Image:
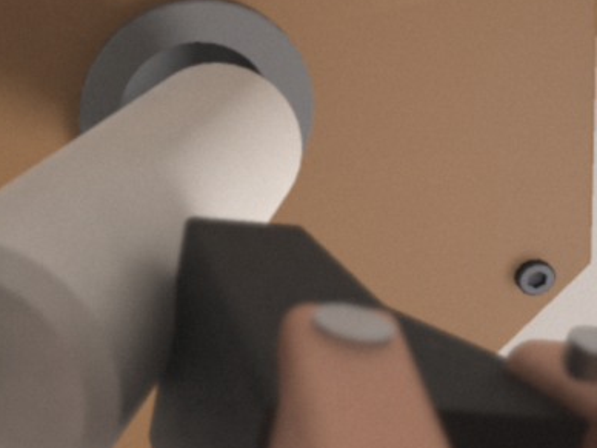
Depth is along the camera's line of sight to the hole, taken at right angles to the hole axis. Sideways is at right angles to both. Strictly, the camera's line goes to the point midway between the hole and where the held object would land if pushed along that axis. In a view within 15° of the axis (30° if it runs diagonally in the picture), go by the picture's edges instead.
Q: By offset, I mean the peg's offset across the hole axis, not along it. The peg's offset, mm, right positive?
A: 1.9 mm
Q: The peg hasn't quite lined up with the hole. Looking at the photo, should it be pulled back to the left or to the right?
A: It should be pulled back to the left.
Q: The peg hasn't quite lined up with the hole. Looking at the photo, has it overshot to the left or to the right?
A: It has overshot to the right.
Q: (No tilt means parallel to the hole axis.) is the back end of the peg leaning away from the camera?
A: no
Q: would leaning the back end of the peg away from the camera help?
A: yes
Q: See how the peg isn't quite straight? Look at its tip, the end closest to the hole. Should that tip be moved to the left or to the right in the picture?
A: Left
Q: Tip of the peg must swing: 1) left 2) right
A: 1
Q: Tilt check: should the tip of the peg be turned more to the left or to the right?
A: left
